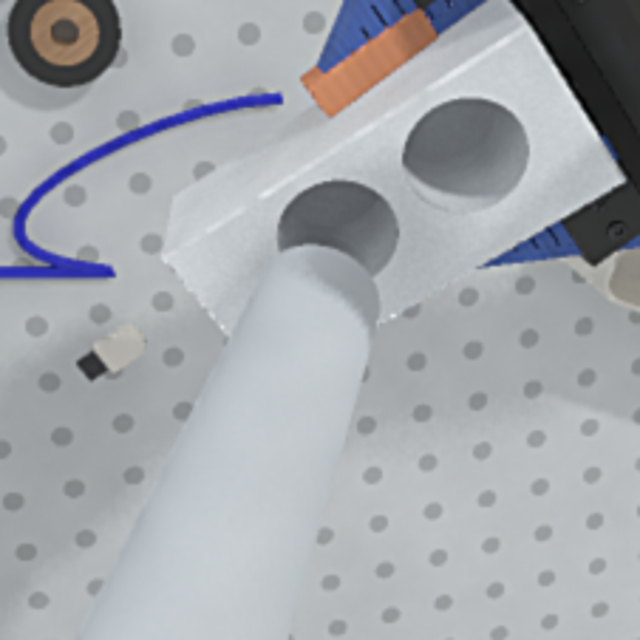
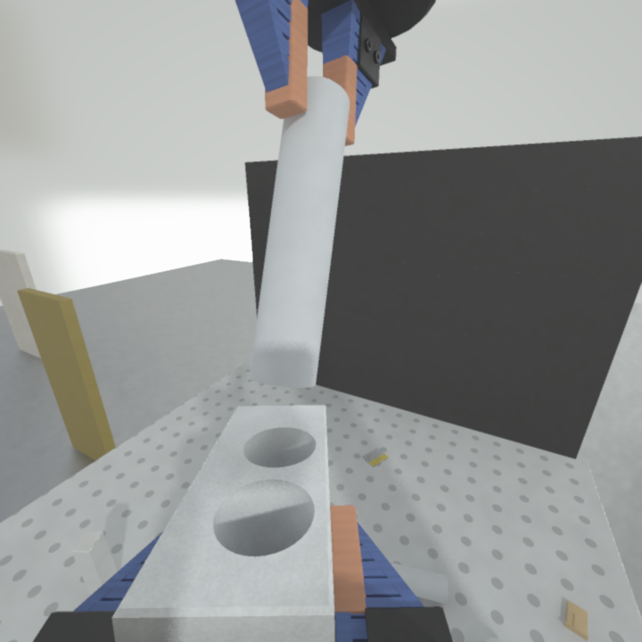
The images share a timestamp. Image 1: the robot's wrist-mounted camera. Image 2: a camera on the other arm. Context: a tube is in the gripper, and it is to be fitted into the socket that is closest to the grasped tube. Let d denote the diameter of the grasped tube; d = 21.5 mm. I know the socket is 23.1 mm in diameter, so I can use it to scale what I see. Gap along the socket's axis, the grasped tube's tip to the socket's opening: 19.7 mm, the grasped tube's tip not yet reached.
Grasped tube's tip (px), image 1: (318, 300)
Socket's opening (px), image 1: (337, 235)
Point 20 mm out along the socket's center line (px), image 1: (345, 290)
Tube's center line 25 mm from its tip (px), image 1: (284, 388)
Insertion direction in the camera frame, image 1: [0.00, -0.39, 0.92]
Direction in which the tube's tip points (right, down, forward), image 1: [0.25, -0.39, 0.89]
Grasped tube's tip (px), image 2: (282, 381)
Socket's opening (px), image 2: (280, 445)
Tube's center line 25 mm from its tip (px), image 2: (292, 305)
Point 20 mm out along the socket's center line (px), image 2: (278, 385)
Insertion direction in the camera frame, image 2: [0.01, 0.99, 0.17]
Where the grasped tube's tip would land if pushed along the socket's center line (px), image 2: (284, 437)
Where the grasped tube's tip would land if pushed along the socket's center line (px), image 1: (313, 245)
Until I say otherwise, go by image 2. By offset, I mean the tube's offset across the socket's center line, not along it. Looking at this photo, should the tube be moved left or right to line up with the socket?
It should be moved left.
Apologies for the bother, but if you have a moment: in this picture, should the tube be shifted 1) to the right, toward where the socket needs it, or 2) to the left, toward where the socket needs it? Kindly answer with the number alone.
2
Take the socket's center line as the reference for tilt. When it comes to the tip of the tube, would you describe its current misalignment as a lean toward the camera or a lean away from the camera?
Toward
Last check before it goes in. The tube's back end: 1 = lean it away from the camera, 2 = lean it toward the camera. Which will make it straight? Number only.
2
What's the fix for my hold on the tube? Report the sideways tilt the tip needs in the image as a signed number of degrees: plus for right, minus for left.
9°
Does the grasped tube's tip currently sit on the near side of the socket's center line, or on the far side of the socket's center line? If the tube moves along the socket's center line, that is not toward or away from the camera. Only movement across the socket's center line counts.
Far side
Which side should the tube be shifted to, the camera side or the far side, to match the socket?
The camera side, 4.7 mm.
